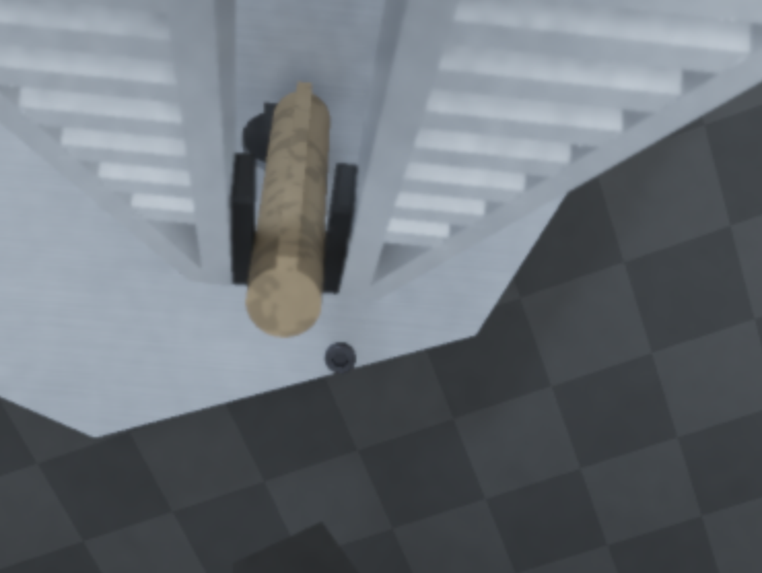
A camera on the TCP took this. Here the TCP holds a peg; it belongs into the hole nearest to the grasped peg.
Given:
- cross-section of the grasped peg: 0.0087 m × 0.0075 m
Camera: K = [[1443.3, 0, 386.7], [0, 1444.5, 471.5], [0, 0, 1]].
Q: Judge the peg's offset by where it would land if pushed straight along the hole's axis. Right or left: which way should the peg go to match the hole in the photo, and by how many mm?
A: Left, 3.6 mm
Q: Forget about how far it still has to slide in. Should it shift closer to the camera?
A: No
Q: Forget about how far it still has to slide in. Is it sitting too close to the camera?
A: Yes
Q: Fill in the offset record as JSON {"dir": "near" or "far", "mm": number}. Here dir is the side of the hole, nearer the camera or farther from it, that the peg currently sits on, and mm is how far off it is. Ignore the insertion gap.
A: {"dir": "near", "mm": 4.4}
